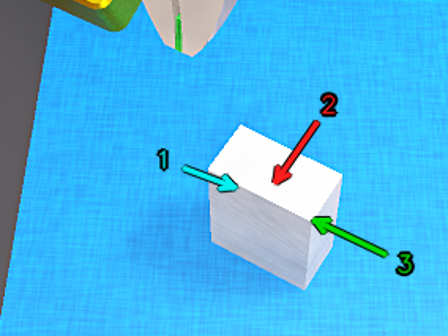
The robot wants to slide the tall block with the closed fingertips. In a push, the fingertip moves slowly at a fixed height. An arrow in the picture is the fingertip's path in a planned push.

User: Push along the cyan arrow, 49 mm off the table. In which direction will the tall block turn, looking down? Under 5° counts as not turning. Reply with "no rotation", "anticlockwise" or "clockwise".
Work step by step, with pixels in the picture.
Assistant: The push goes from (184, 168) to (234, 187).
In the picture, it goes mostly right.
The center of mass is at (273, 210). Projected to the push's height, it's at (273, 202).
The push's line passes through the center of mass.
Pushing right, through the center of mass, slides it with almost no turn.
Answer: no rotation
